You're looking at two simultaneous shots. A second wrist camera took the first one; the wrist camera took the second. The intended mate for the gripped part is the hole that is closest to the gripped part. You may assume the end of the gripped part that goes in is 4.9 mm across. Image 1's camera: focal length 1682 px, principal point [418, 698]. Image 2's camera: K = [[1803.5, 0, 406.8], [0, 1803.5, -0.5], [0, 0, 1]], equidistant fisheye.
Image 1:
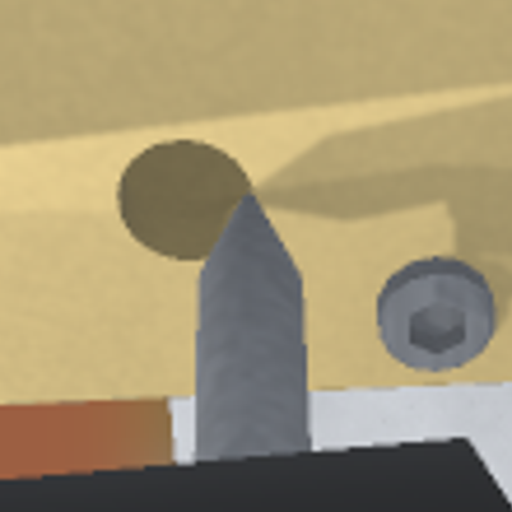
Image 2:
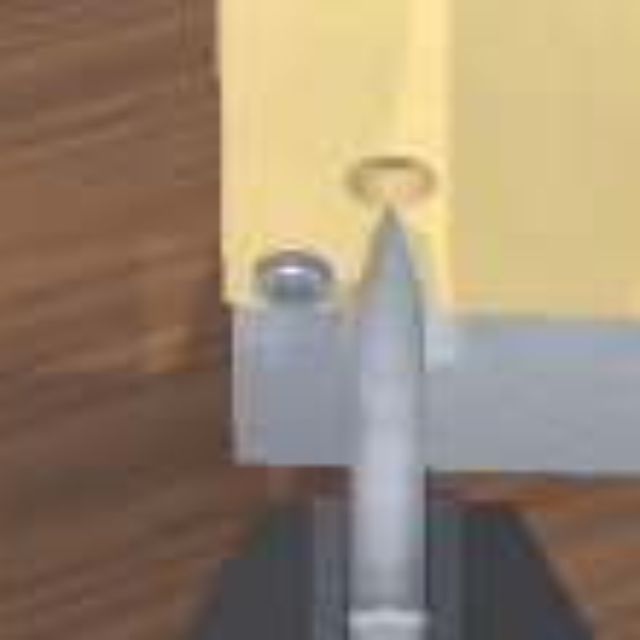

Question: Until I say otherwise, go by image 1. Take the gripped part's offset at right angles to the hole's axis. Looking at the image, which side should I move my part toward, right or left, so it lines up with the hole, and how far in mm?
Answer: Left, 3.0 mm

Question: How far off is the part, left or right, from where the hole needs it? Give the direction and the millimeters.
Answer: 3.0 mm right

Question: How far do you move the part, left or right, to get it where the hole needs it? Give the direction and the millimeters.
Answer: 3.0 mm left
